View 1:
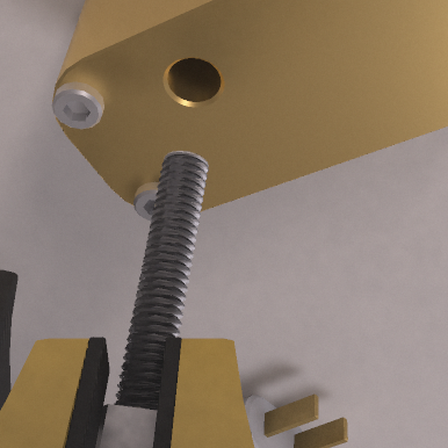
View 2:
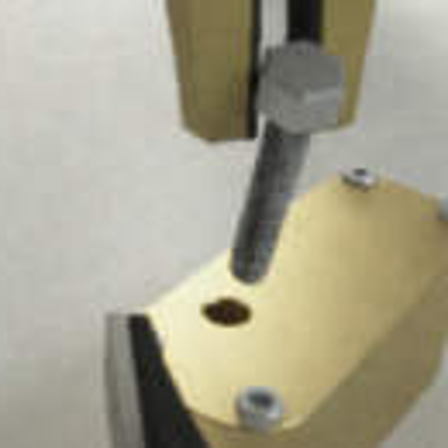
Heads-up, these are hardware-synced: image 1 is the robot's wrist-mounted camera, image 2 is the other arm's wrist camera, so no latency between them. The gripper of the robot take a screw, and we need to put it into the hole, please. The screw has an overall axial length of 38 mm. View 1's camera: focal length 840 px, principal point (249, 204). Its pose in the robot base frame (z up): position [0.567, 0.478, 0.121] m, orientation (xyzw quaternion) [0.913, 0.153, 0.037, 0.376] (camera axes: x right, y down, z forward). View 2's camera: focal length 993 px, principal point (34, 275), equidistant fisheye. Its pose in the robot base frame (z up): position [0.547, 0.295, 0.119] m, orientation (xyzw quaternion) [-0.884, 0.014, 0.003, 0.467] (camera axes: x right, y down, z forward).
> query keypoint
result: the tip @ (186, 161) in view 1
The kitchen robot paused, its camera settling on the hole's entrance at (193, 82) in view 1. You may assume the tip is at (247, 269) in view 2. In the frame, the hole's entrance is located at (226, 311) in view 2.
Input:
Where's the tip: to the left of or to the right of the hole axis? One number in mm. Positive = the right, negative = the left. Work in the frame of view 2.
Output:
2

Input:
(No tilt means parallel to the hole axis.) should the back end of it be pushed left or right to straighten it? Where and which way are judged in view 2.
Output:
left

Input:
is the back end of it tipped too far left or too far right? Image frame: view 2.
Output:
right

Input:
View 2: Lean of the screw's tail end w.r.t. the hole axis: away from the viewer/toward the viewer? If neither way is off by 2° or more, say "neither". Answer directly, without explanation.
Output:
Toward

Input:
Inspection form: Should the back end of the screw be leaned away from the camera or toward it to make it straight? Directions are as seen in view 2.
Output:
The back end should be leaned 18.7° away from the camera.

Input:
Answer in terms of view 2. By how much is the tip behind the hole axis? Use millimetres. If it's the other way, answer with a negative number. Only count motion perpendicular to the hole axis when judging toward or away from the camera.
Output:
-4

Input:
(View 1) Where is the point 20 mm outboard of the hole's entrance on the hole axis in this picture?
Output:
(177, 186)

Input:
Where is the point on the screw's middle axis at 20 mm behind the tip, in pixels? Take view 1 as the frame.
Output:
(158, 310)

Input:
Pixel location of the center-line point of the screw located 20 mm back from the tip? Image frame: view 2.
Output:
(275, 173)

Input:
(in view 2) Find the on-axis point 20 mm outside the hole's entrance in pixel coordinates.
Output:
(239, 194)

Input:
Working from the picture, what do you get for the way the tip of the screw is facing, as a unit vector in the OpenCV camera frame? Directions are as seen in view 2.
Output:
[-0.01, 0.59, 0.81]

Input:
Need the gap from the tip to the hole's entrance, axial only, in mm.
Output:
10

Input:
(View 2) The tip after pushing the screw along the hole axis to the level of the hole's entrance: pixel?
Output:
(240, 329)

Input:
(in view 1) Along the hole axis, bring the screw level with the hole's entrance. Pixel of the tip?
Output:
(194, 110)

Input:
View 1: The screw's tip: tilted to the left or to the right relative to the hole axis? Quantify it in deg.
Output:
1.7° right

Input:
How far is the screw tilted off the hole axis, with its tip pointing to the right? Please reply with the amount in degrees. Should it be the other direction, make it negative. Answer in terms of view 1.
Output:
1.7
